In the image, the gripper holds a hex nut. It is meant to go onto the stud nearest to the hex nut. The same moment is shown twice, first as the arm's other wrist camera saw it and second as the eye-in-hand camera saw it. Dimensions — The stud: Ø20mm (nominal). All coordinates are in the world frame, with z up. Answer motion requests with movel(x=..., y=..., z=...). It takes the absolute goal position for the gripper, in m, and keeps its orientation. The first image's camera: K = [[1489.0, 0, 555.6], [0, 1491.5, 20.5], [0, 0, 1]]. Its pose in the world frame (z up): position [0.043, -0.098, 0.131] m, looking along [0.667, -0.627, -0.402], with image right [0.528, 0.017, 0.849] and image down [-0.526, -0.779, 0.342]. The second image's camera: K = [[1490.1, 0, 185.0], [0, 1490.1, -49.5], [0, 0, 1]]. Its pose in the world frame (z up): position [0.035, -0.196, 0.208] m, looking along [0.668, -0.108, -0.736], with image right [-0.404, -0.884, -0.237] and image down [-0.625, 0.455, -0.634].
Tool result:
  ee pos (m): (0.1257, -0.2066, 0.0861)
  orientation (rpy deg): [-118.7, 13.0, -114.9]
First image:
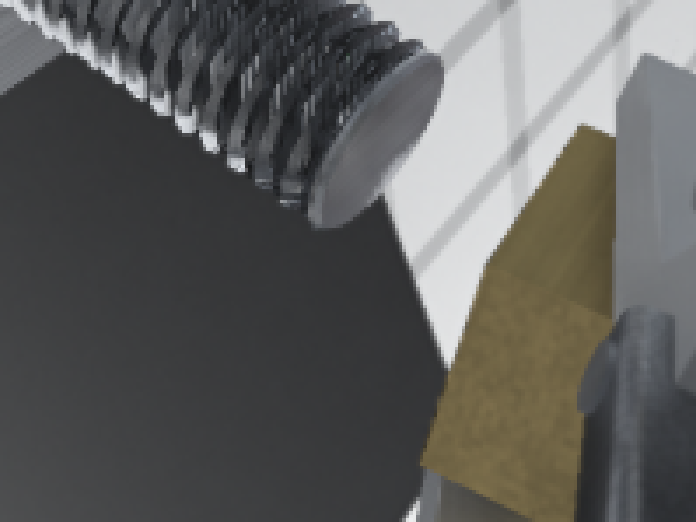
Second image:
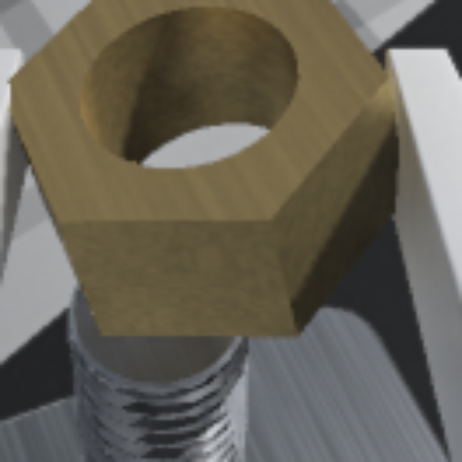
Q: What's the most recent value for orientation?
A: [-118.7, 13.0, -114.9]
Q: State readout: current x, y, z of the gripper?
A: (0.1257, -0.2066, 0.0861)
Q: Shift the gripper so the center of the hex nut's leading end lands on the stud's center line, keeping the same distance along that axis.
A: movel(x=0.1277, y=-0.2005, z=0.0877)
